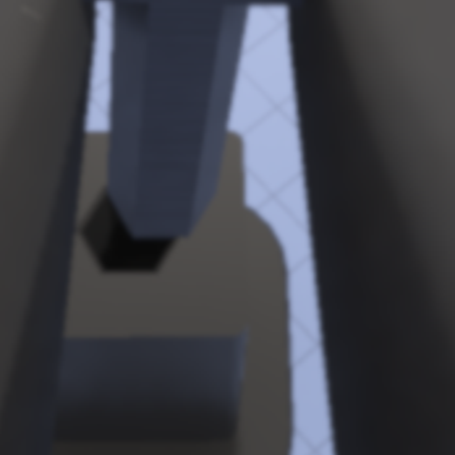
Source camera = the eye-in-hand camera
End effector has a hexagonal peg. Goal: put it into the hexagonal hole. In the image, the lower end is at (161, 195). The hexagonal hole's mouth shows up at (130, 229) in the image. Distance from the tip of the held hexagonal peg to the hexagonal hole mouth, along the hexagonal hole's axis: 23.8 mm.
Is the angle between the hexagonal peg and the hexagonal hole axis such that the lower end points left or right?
left
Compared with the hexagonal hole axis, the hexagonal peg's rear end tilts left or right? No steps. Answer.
right
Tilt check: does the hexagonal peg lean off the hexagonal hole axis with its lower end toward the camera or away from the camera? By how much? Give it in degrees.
0 degrees
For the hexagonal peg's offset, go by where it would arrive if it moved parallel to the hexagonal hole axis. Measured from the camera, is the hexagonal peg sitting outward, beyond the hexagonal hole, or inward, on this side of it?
Inward
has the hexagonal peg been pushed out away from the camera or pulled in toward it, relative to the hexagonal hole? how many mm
pulled in toward the camera, 6.3 mm
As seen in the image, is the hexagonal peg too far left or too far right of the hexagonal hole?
Too far right
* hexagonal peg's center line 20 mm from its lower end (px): (171, 100)
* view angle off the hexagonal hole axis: 22 degrees
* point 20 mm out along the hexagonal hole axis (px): (123, 153)
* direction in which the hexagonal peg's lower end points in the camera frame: [-0.06, 0.53, 0.84]
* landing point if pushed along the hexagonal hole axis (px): (165, 281)
